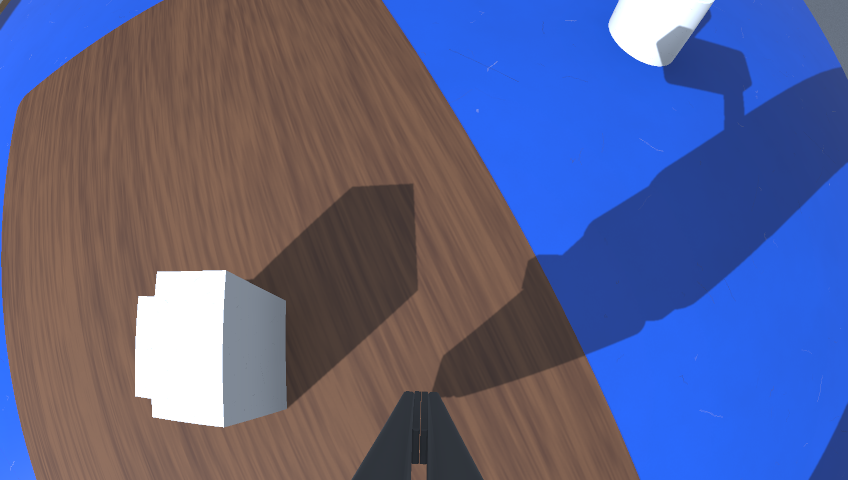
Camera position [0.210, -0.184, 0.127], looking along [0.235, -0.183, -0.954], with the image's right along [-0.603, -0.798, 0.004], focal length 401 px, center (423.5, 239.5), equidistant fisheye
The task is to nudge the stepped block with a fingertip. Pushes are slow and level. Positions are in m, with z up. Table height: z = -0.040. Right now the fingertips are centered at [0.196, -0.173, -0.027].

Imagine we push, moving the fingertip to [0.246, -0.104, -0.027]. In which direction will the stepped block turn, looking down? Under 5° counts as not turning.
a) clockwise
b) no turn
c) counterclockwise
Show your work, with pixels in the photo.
The push goes from [420, 406] to [214, 395].
In the photo, it goes mostly left.
The center of mass is at [213, 350]. Projected to the push's height, it's at [225, 352].
The push's line passes below the center of mass.
Pushing left, below the center of mass, turns it clockwise.
Answer: a
